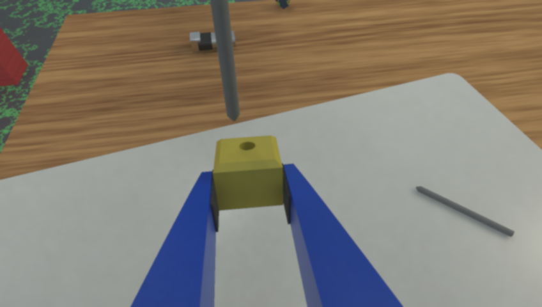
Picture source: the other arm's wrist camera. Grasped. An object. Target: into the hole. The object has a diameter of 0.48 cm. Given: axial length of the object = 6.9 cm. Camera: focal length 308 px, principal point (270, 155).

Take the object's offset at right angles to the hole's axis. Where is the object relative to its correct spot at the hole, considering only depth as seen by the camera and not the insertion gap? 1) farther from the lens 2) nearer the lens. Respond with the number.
1
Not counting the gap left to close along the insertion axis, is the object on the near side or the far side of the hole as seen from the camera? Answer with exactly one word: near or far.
far
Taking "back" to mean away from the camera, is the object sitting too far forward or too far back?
too far back
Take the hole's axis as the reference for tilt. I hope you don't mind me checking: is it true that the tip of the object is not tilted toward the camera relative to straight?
Yes
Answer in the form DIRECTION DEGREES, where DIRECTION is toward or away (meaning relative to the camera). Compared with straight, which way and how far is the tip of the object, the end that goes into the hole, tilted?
away 14
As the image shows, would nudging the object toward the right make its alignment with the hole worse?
No
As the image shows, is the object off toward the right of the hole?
No
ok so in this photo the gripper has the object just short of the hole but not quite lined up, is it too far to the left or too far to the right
too far to the left
